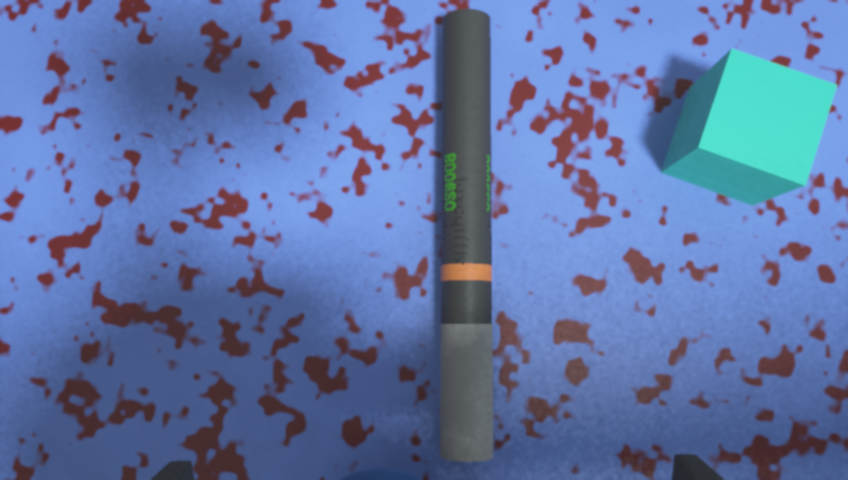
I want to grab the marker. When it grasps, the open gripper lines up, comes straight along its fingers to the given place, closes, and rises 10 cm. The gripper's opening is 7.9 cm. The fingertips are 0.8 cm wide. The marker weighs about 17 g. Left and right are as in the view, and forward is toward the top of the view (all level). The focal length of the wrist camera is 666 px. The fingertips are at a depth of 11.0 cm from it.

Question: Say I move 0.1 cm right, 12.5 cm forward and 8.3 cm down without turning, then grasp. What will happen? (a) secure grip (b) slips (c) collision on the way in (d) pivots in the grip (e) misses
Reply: e
